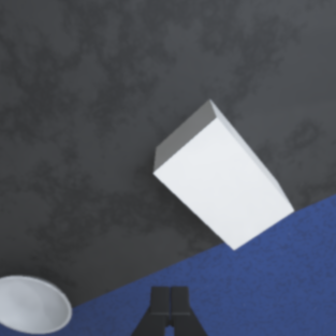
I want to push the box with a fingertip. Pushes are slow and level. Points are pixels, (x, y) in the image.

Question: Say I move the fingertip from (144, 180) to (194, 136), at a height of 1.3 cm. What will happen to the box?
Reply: It slides, and turns clockwise by about 40° (seen from above).
